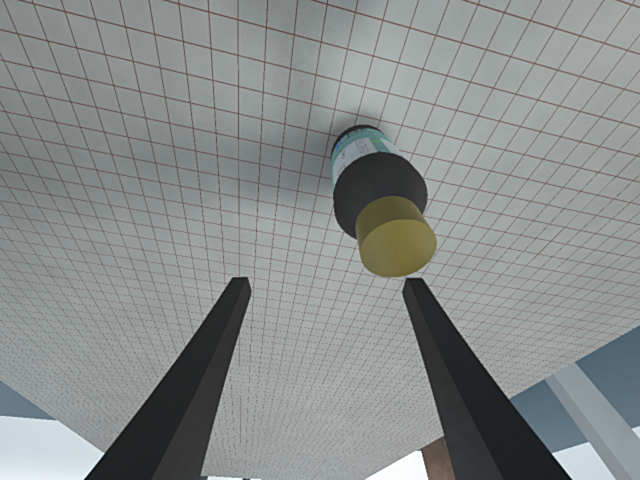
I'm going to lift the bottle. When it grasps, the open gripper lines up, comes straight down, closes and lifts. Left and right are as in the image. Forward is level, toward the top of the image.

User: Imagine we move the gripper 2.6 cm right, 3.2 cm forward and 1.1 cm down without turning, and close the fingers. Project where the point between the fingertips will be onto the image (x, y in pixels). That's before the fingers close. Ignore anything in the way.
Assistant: [384, 219]

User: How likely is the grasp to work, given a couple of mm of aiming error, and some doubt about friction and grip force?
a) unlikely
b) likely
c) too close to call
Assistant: b

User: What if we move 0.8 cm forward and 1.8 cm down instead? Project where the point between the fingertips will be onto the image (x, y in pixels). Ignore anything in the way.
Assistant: [326, 249]

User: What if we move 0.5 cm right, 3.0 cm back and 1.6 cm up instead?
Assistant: [335, 346]

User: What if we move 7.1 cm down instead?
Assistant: [326, 213]
